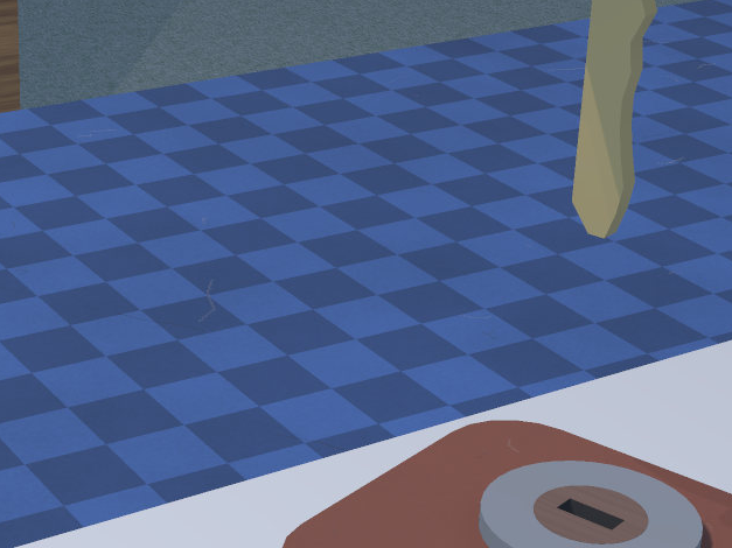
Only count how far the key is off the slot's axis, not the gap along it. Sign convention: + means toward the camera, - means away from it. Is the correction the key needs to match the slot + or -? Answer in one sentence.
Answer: The correction is +.

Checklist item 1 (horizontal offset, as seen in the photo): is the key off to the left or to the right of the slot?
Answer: Left

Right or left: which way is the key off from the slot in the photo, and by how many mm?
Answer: Left, 2.1 mm

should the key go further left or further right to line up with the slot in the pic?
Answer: further right
